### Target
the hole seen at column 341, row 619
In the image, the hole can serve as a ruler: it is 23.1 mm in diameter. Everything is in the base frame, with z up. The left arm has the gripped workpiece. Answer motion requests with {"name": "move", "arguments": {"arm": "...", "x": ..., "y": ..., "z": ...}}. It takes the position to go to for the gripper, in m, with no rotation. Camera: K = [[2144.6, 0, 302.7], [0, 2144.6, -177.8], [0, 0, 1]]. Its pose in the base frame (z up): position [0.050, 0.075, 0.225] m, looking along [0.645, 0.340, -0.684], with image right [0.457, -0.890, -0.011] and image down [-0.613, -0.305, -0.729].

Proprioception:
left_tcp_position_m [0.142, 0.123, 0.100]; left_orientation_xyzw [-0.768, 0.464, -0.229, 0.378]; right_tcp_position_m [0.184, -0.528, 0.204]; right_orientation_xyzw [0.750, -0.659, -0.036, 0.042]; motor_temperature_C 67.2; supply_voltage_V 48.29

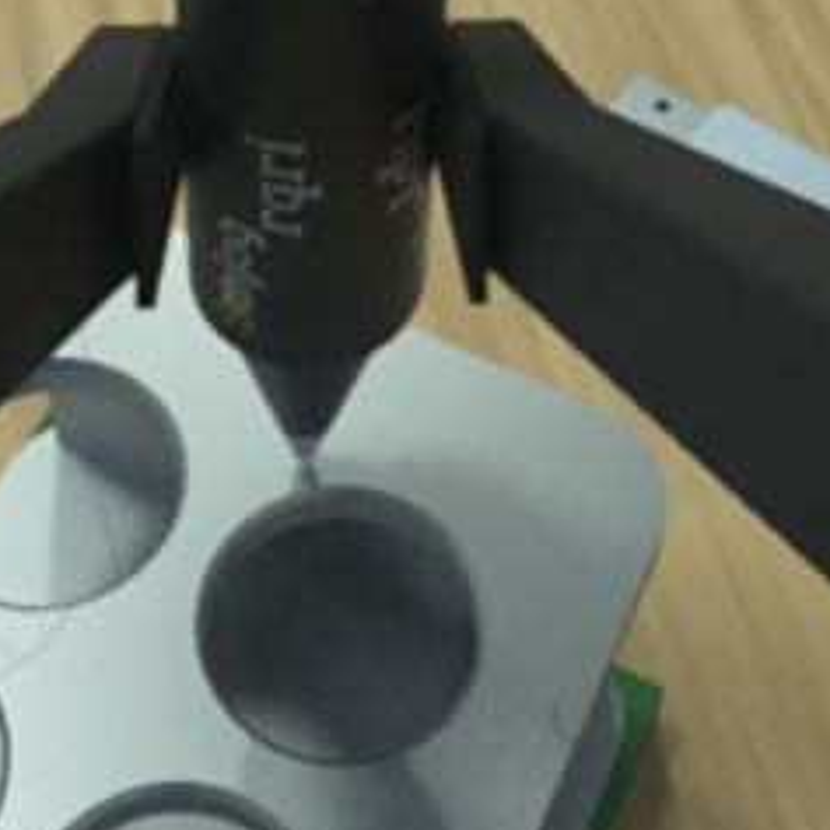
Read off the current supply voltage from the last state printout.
48.29 V

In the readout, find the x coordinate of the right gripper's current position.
0.184 m

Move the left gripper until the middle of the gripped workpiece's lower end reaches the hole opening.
{"name": "move", "arguments": {"arm": "left", "x": 0.130, "y": 0.114, "z": 0.099}}
